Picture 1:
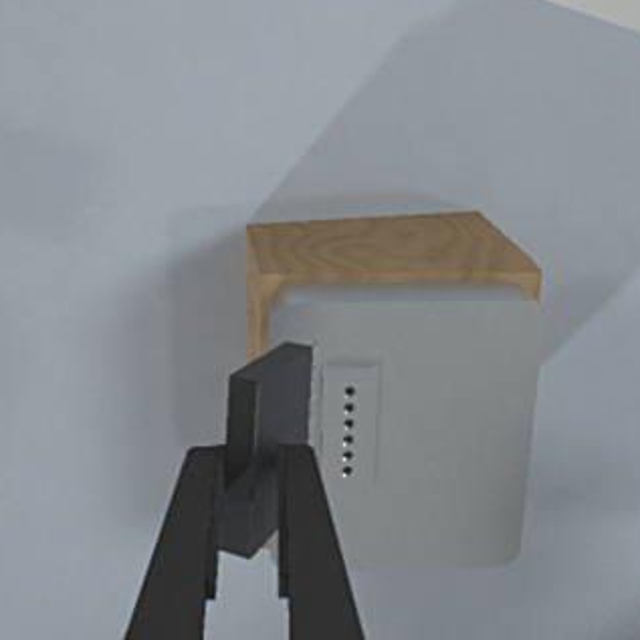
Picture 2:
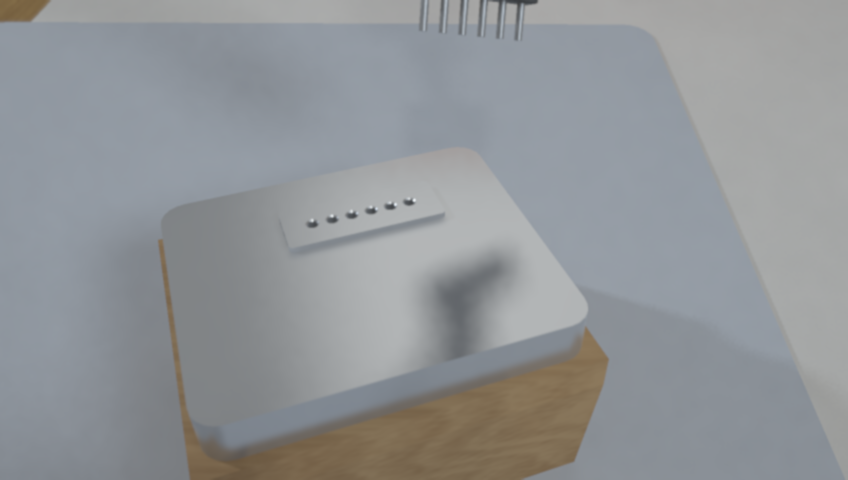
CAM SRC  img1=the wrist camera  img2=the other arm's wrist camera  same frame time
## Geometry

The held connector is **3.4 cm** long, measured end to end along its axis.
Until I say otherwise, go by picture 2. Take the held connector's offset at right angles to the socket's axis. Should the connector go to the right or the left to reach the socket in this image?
The left
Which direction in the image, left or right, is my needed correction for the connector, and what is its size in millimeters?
Left, 28.5 mm
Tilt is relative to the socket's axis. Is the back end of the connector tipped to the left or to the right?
right
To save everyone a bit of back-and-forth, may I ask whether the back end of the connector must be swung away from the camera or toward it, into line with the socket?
Toward
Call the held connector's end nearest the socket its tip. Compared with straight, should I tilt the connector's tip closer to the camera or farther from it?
Farther from the camera.
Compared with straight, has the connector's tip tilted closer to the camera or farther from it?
Closer to the camera.
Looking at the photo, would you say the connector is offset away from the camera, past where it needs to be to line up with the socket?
Yes
